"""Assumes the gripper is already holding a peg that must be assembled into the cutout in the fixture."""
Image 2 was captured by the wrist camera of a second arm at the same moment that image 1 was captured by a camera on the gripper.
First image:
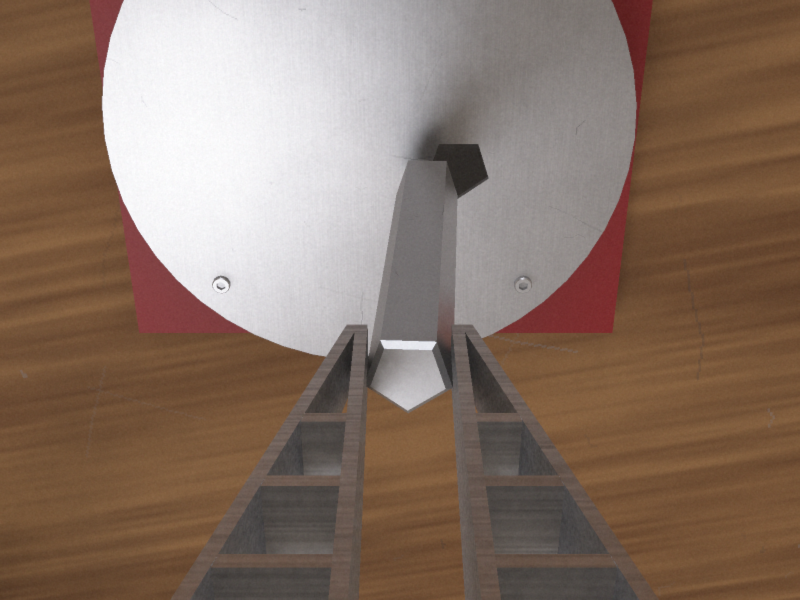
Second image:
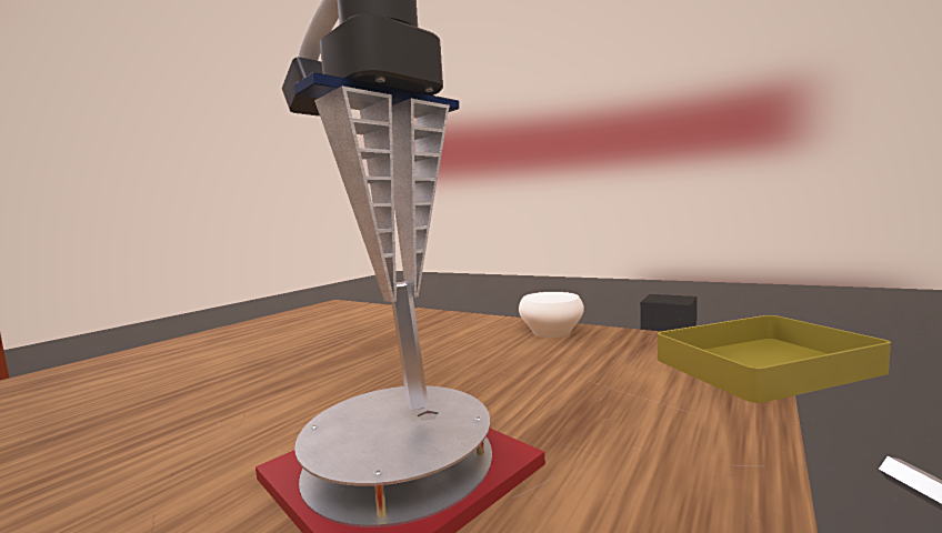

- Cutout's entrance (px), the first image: [457, 169]
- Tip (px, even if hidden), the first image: [427, 184]
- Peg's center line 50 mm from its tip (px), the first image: [417, 279]
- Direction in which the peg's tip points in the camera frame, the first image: [0.06, -0.46, 0.89]
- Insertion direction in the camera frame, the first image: [0.00, -0.49, 0.87]
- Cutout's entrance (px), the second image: [428, 415]
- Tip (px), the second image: [418, 406]
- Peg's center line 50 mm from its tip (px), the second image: [407, 334]
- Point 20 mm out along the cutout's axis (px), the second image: [426, 387]
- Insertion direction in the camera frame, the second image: [0.06, 0.99, 0.12]
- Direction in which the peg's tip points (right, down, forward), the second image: [0.12, 0.98, 0.14]
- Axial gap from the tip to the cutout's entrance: 10 mm
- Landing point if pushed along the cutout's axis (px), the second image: [419, 419]
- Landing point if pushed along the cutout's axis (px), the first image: [426, 168]

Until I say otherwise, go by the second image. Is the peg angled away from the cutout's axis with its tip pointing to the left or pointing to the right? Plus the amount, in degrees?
Right, 4 degrees

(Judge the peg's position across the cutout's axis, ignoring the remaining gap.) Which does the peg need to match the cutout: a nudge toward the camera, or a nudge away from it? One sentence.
It needs a nudge away from the camera.

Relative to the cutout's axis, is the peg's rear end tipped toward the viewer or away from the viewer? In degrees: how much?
Toward, 1 degree

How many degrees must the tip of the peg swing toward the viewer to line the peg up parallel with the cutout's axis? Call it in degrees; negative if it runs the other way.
1

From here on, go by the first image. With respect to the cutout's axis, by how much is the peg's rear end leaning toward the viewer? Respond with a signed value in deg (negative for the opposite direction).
2

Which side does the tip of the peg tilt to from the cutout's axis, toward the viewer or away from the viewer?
Away
